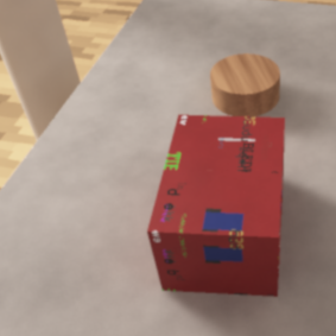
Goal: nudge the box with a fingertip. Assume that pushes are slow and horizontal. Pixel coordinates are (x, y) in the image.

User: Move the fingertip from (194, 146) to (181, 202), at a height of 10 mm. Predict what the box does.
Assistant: It slides, and turns counterclockwise by about 30° (seen from above).
